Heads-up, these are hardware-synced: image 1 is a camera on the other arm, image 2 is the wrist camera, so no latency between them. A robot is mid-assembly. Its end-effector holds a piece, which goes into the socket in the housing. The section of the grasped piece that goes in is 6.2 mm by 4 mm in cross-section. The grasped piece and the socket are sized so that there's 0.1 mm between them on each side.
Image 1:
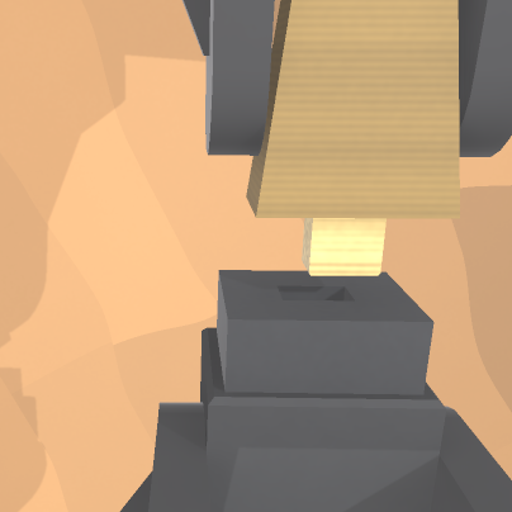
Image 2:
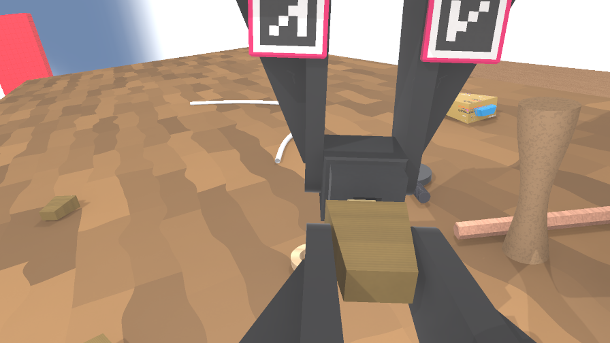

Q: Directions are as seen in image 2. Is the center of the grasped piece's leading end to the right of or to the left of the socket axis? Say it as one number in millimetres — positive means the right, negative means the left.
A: -1.4
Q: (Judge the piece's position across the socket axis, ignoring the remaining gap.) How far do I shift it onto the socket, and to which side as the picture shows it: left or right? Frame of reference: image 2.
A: 1.4 mm to the right
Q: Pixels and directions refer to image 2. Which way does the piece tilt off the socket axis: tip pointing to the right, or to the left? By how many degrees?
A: 0 deg
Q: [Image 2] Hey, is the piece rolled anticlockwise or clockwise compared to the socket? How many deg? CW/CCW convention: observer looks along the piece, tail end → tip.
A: 0 deg
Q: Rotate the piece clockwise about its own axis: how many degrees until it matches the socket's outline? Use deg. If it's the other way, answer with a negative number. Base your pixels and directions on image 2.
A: 0
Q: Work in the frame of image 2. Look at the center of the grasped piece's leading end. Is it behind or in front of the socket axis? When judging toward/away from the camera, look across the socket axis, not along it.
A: In front
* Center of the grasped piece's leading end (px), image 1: (339, 269)
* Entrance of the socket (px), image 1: (314, 293)
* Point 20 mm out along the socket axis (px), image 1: (333, 61)
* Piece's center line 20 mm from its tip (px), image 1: (361, 27)
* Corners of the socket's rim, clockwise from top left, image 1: (276, 285), (344, 286), (355, 300), (282, 300)
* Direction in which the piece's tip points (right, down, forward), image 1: [0.00, 0.94, 0.35]
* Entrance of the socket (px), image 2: (366, 205)
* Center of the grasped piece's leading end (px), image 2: (360, 207)
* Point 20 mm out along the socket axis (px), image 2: (381, 260)
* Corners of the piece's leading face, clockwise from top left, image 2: (347, 198), (375, 199), (373, 215), (345, 214)
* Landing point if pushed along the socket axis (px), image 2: (359, 201)
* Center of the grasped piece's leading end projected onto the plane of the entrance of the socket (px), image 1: (337, 296)
